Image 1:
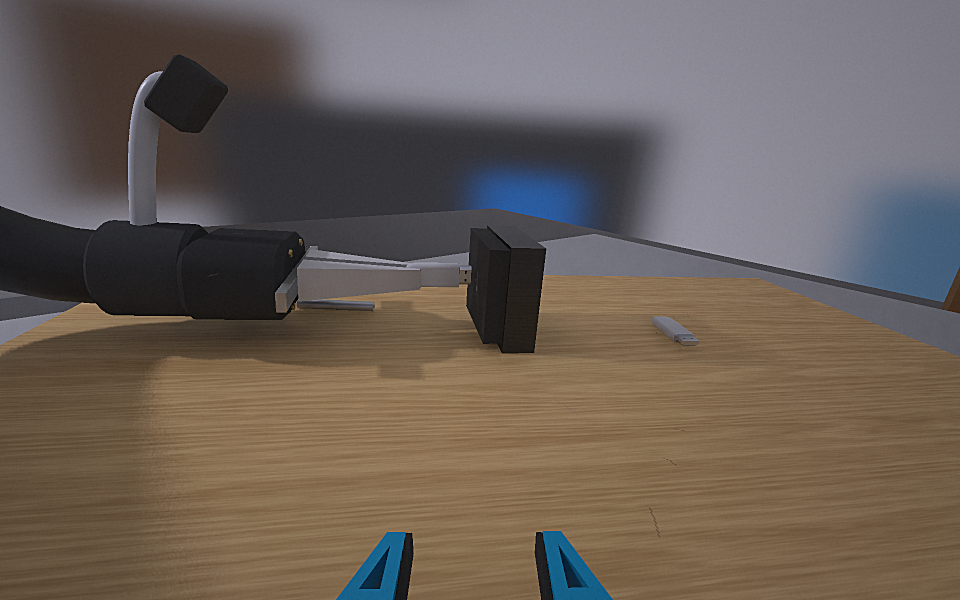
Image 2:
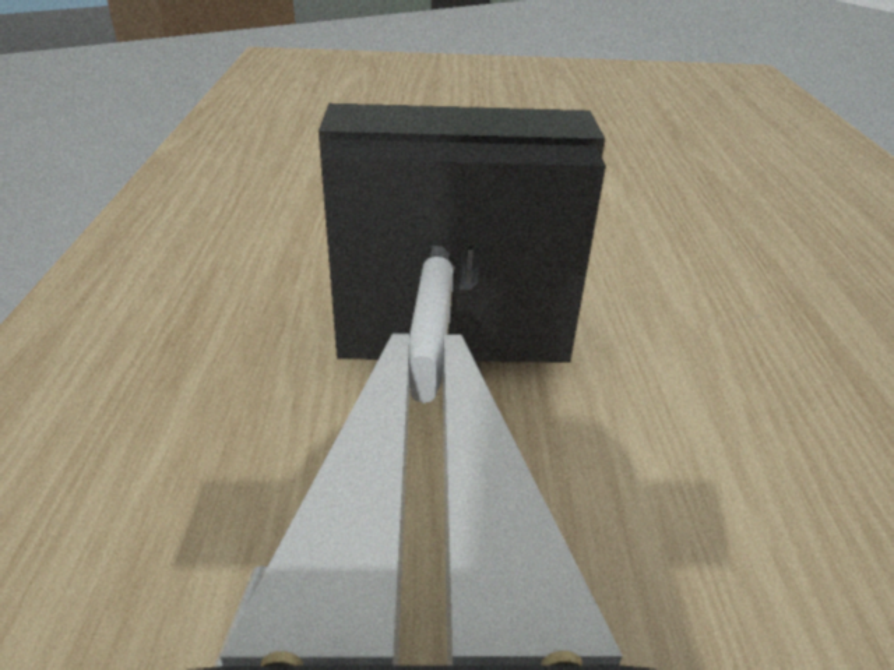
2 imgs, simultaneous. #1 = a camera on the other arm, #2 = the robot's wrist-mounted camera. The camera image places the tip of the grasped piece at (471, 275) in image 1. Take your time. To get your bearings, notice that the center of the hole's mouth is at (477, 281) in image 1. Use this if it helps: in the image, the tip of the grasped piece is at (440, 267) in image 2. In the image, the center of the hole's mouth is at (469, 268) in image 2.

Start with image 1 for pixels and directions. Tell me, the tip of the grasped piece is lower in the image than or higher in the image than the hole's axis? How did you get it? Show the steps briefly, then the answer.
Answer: Leading end at (471, 275), hole at (477, 281)
Gap along the axis ≈ 3.2 mm
Pushed straight in, it lands at (475, 275)
Its miss has a component of 5.9 px toward the top of the picture
Scale that way ≈ 1.35 px/mm
Offset = 5.9 / 1.35 = 4.4 mm
Answer: Higher

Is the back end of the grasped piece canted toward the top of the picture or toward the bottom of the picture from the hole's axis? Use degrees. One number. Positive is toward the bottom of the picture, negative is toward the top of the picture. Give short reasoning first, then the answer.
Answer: Leading end at (471, 275)
30 mm back along its center line: (430, 274)
If it were straight, that would be at (431, 275)
The difference has a component of 0.2 px toward the top of the picture
At about 1.36 px/mm, that's 0.2 / 1.36 = 0.1 mm
Its back end leans asin(0.1 / 30) = 0° that way
Answer: 0

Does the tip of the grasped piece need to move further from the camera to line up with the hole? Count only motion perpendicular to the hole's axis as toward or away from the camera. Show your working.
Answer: Image 1: leading end at (471, 275), hole at (477, 281)
Image 2: leading end at (440, 267), hole at (469, 268)
Let g be the gap along the axis, d the offset away from image 1's camera, and s the offset downward in image 1
s ≈ -4.4 mm
In image 1 it looks 4.5 mm out along the axis: 0.98 g + 0.19 d = 4.5
In image 2 it looks -8.1 mm across the axis (right is positive): -0.98 d + 0.17 s = -8.1
Solving: g = 3.1 mm, d = 7.5 mm
Answer: No

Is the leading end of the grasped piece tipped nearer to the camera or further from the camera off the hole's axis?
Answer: Nearer
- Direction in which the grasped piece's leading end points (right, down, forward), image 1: [0.99, 0.01, 0.10]
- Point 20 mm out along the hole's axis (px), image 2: (472, 307)
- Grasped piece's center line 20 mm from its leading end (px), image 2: (433, 308)
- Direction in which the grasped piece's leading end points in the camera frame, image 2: [0.08, -0.61, 0.79]
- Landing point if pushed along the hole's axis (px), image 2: (440, 261)

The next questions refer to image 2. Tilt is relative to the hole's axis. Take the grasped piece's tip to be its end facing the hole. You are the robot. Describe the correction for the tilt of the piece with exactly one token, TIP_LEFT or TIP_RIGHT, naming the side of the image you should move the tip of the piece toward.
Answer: TIP_LEFT

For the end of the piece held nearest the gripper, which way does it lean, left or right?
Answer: left
